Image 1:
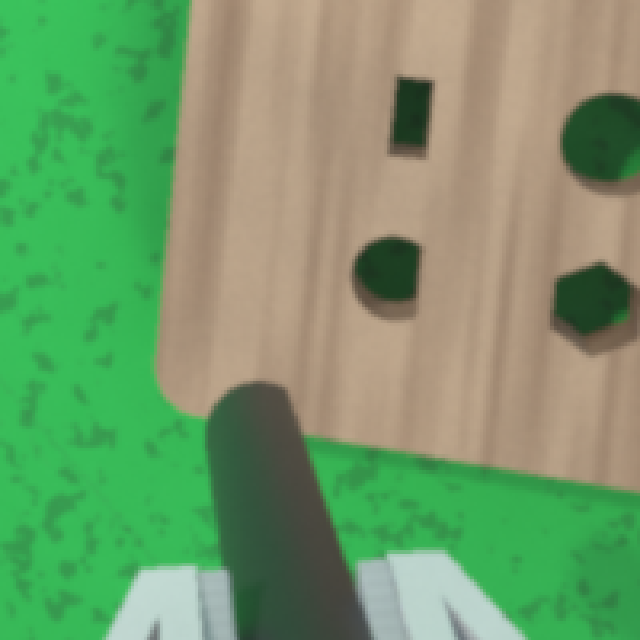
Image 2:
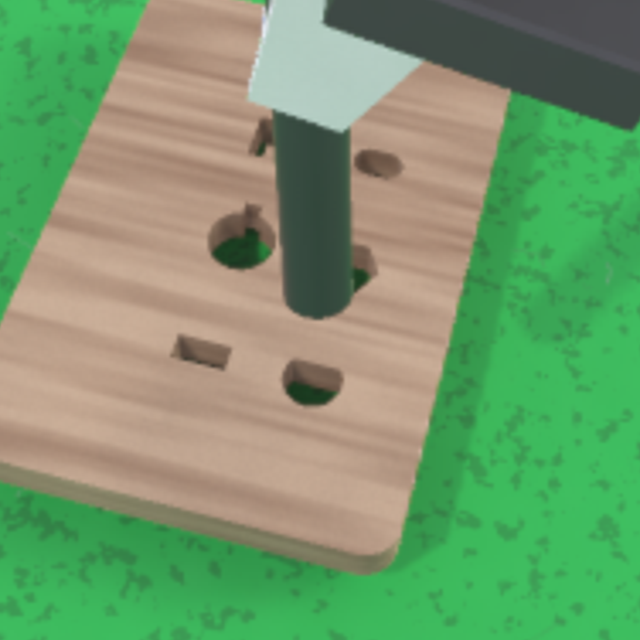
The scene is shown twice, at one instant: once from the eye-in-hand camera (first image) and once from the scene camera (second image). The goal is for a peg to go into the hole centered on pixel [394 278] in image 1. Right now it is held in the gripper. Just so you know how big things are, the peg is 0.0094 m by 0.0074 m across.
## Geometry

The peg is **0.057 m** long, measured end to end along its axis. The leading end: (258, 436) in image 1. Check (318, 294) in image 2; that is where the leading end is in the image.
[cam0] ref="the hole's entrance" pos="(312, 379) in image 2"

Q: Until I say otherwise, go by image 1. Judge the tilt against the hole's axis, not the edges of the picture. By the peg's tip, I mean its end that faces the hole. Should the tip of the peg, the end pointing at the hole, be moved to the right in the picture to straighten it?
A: Yes
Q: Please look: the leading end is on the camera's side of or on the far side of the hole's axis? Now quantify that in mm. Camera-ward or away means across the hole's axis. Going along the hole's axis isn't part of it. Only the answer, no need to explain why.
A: Far side, 3.0 mm
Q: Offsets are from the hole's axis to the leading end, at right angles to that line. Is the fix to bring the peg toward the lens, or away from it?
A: Toward the lens, 3.0 mm.
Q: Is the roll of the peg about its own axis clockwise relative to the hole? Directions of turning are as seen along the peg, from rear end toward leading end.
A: No
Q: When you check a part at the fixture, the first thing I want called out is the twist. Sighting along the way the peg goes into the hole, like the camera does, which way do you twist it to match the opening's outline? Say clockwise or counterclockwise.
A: clockwise
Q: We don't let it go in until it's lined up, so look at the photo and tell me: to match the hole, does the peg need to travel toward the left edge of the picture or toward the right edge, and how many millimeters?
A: Toward the right edge, 10.9 mm
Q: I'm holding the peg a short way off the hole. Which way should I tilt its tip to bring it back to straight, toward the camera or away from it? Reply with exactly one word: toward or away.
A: toward
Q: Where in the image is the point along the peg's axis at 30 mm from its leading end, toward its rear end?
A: (294, 578)
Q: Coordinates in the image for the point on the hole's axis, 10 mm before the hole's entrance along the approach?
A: (393, 305)
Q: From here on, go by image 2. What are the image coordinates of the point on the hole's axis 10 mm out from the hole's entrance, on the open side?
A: (314, 347)
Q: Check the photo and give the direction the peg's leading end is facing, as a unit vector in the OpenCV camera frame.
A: [0.01, 0.78, 0.63]
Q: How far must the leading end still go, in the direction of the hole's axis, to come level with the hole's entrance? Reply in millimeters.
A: 43.5 mm
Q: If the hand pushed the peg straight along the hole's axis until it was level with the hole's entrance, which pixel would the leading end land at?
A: (310, 445)
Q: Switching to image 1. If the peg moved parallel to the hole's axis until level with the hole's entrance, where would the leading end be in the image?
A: (294, 287)
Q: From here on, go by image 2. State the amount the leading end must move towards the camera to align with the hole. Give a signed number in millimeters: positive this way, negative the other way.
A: -11.3
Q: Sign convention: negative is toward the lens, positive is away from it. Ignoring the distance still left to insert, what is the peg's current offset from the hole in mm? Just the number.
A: -11.3
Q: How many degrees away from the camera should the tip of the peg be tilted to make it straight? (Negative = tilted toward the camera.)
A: 10°
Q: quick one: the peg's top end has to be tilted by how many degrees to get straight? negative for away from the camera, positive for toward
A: +10°
